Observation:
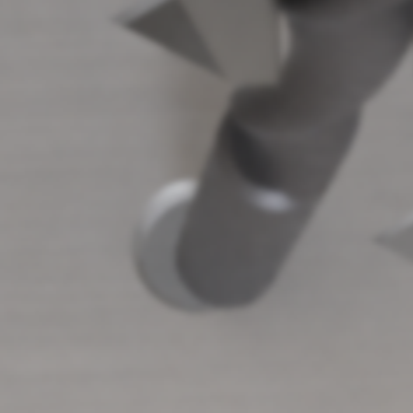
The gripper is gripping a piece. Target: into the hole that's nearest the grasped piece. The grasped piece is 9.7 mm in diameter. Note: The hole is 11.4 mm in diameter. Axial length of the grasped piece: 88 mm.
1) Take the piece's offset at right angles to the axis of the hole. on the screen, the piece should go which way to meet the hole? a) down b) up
b
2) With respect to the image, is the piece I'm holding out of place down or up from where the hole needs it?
down
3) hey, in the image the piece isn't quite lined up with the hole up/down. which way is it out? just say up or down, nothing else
down
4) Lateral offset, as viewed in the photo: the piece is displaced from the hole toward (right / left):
Right
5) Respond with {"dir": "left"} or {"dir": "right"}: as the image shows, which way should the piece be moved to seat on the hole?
{"dir": "left"}
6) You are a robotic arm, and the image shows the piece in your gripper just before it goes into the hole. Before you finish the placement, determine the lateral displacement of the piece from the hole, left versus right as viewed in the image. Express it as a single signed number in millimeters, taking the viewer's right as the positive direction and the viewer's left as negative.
+2.6 mm
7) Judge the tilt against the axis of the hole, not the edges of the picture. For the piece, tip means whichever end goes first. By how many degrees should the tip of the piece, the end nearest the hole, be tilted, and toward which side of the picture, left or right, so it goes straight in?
9° to the right
